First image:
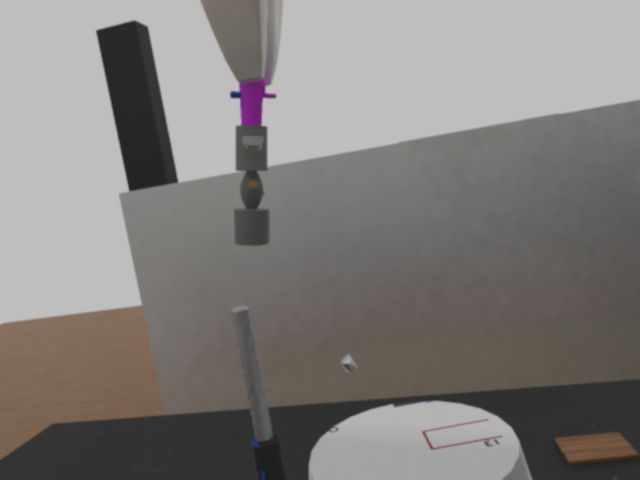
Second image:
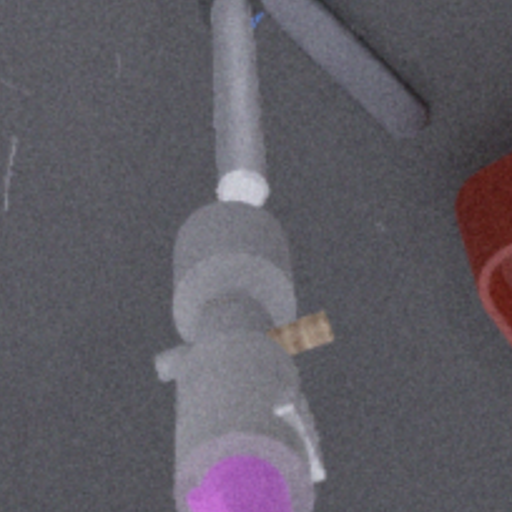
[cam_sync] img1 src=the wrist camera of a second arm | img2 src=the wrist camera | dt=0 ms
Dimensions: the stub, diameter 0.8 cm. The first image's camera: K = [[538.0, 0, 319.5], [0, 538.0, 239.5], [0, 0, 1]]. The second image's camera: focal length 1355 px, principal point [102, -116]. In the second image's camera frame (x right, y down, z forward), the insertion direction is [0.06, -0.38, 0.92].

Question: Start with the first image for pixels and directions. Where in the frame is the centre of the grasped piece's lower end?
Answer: [251, 243]
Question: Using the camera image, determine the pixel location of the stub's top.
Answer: [240, 307]
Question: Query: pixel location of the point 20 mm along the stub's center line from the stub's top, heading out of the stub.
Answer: [231, 264]
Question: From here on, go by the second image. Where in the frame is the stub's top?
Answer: [243, 194]
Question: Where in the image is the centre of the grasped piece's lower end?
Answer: [231, 251]
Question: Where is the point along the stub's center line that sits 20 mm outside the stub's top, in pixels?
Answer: [248, 276]
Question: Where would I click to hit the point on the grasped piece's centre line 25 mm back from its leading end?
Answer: [236, 351]
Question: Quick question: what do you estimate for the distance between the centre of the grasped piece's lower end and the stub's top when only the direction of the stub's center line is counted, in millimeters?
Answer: 27.6 mm
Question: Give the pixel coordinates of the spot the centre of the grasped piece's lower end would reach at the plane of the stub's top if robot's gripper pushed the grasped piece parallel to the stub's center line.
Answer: [226, 139]
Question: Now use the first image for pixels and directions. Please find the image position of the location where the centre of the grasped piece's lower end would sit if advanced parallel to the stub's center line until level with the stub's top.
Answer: [262, 303]
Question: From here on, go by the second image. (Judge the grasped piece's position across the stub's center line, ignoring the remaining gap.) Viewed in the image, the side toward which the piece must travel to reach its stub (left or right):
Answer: Right
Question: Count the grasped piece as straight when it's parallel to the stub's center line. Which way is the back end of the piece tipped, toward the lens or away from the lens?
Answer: Toward the lens
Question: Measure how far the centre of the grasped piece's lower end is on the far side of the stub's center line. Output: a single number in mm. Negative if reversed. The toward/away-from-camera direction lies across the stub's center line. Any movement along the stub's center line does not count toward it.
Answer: -10.2
